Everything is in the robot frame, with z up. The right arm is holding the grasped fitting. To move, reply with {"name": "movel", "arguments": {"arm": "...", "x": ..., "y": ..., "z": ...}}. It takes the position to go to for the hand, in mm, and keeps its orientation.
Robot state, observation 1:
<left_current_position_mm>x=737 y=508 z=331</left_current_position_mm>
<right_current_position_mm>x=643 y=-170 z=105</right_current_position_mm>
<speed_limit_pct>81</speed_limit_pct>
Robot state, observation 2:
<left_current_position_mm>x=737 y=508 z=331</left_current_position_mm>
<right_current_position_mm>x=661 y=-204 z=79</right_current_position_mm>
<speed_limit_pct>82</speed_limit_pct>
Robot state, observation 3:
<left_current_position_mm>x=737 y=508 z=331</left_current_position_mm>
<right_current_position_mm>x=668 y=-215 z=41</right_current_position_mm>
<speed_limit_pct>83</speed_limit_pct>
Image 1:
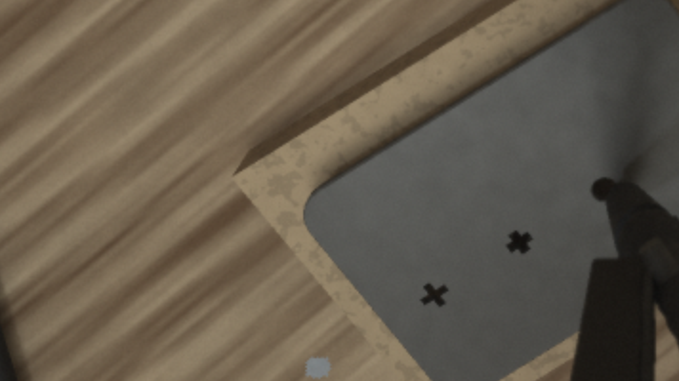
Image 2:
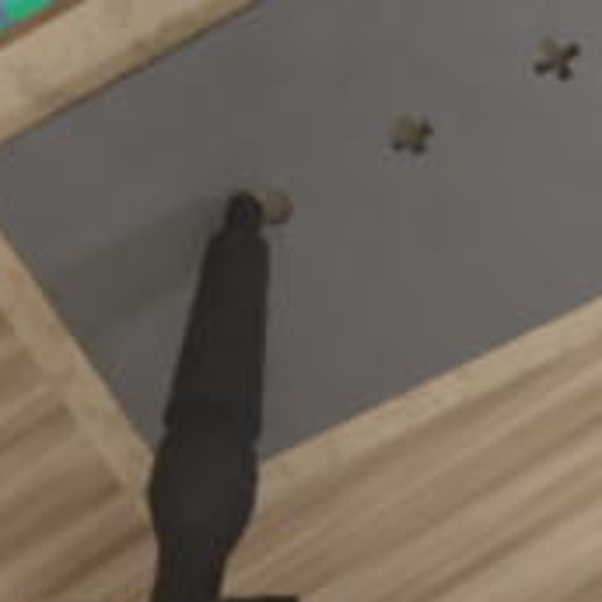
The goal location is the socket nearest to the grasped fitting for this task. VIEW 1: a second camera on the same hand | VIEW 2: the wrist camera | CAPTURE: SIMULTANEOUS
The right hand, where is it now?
x=668 y=-215 z=41
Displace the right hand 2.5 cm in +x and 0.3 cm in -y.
{"name": "movel", "arguments": {"arm": "right", "x": 693, "y": -218, "z": 41}}
